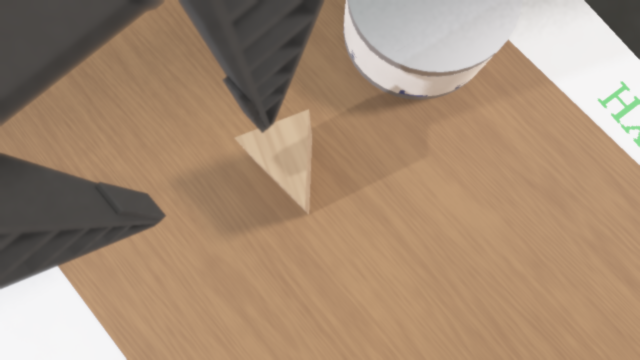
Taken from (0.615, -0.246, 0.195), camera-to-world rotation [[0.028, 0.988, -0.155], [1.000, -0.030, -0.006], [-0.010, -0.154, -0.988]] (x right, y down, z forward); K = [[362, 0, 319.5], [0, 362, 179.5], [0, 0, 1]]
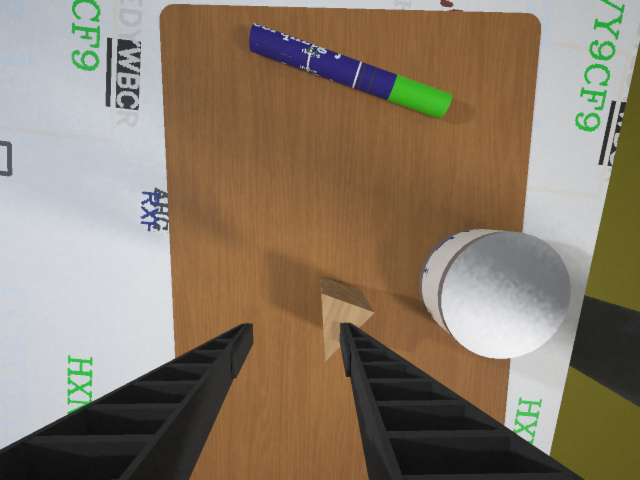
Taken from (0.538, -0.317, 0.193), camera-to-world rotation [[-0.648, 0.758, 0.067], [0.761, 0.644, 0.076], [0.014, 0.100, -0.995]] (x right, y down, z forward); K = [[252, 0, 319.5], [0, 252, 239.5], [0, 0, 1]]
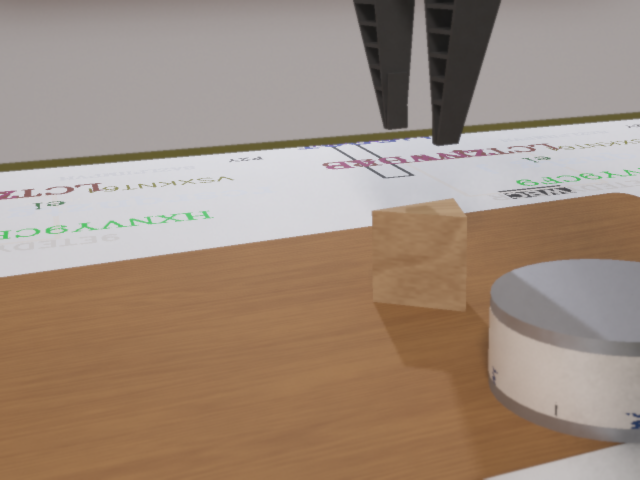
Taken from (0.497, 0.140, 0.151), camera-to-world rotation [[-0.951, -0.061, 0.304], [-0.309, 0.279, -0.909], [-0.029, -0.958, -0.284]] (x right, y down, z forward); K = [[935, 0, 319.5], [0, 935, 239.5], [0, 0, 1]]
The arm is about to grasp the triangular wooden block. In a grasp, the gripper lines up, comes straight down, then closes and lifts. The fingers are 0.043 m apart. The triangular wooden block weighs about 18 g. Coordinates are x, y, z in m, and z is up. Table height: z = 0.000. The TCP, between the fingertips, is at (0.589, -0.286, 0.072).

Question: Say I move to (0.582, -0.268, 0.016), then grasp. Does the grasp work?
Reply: No

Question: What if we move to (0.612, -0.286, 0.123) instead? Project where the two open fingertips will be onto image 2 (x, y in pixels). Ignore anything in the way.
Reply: (164, 466) and (306, 464)

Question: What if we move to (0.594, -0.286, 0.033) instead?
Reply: (263, 310) and (329, 310)

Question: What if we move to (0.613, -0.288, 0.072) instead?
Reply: (219, 365) and (305, 364)

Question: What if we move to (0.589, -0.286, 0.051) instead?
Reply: (262, 316) and (336, 315)

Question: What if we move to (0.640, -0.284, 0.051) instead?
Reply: (210, 381) and (283, 380)

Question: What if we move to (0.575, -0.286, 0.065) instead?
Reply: (273, 306) and (355, 306)

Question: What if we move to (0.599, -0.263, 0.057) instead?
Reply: (281, 359) and (357, 358)
